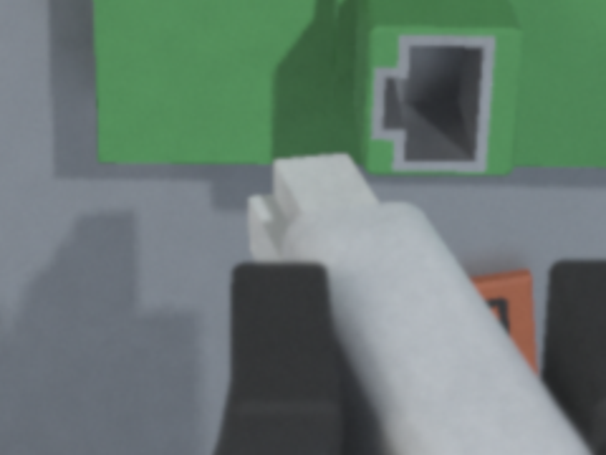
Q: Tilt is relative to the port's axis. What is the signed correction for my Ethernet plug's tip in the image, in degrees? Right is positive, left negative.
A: 11.7°
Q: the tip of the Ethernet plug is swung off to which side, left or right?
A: left
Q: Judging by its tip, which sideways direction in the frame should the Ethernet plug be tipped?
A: Right
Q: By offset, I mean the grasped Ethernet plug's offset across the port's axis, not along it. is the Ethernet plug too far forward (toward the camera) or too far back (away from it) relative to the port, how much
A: too far back, 1.8 mm
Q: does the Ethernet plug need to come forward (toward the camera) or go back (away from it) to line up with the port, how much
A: forward, 1.8 mm
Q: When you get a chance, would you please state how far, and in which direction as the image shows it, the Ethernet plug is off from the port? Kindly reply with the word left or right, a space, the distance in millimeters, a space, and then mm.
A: left 13.9 mm
